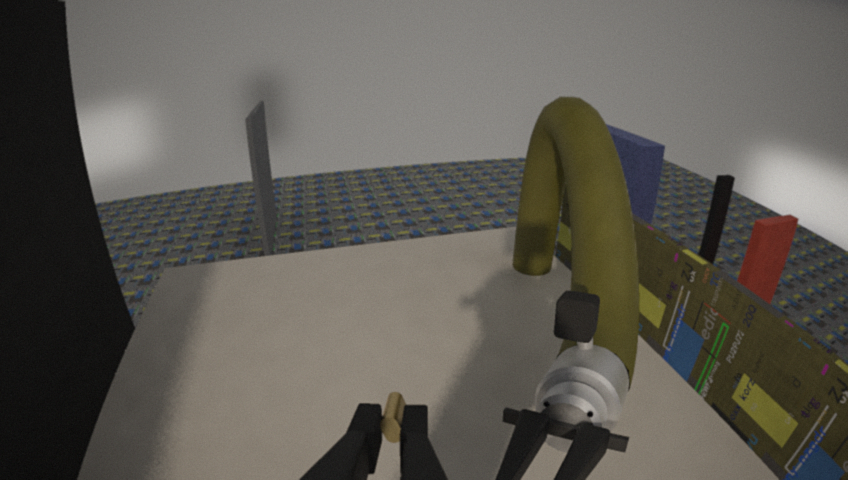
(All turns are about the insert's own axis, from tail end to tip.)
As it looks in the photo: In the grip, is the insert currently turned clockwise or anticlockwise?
Anticlockwise
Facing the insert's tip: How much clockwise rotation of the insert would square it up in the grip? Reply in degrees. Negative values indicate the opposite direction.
-23
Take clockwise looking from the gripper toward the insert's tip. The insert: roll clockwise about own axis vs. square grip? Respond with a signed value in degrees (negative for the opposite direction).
-23
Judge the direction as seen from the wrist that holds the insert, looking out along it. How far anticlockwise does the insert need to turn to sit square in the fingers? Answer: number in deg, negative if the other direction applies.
-23
